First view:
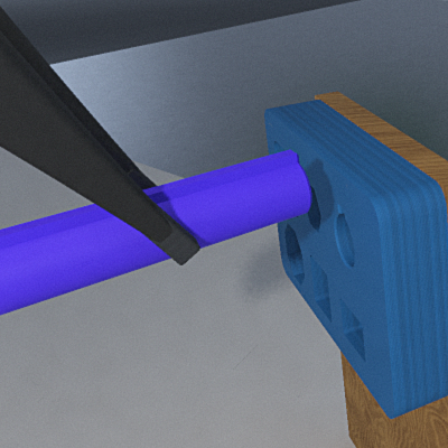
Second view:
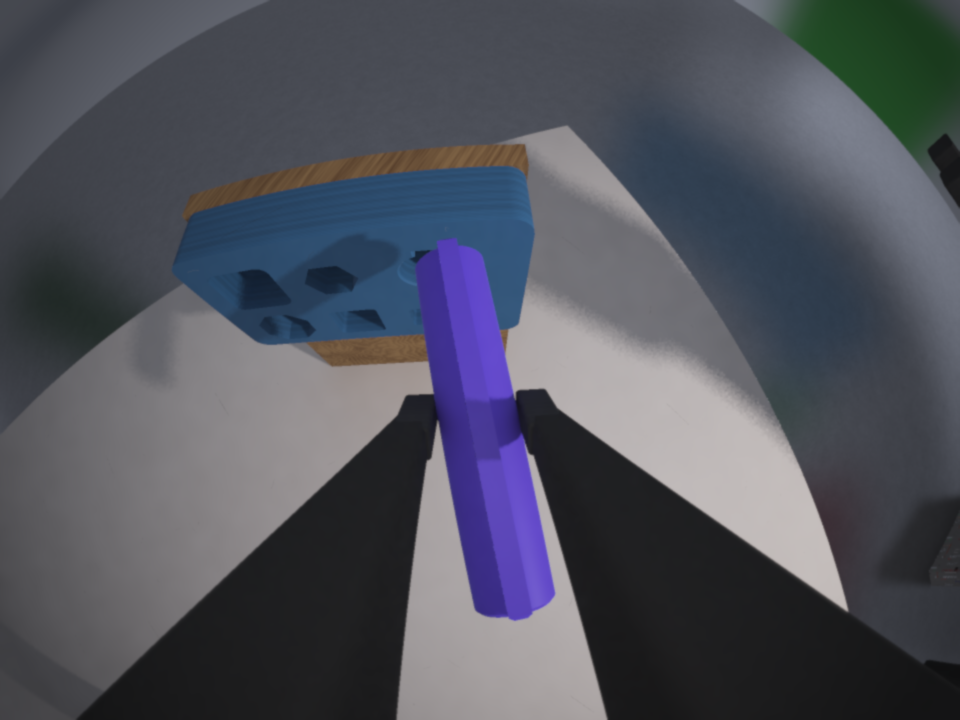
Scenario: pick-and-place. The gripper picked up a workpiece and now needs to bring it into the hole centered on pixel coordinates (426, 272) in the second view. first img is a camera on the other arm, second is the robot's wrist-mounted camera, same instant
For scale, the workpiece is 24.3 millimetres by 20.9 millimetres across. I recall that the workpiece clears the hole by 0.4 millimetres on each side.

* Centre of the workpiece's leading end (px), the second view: [448, 263]
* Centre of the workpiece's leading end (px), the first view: [300, 185]
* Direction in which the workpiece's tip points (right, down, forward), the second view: [-0.19, -0.93, 0.30]
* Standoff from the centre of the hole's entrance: 18.0 mm
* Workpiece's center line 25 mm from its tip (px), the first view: [233, 206]

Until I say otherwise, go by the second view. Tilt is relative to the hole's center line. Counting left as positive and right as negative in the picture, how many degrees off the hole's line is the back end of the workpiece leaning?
-8.0°
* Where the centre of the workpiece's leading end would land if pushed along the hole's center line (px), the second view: [448, 218]
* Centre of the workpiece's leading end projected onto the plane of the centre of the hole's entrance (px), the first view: [346, 174]
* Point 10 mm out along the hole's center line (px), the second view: [426, 293]

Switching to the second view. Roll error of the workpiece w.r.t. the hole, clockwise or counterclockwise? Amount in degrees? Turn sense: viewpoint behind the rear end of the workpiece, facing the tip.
1.4° clockwise
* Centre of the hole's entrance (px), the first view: [344, 240]

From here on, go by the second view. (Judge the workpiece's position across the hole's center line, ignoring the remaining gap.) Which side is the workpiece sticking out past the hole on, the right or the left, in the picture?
right

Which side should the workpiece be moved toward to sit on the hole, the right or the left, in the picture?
left

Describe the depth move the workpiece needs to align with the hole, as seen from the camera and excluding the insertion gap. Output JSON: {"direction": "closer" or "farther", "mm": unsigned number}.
{"direction": "farther", "mm": 33.5}

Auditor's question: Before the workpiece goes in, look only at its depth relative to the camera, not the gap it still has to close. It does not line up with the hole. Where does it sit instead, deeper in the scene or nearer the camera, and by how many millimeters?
Nearer the camera, 33.5 mm
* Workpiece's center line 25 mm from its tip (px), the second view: [462, 337]
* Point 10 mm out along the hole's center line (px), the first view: [319, 247]
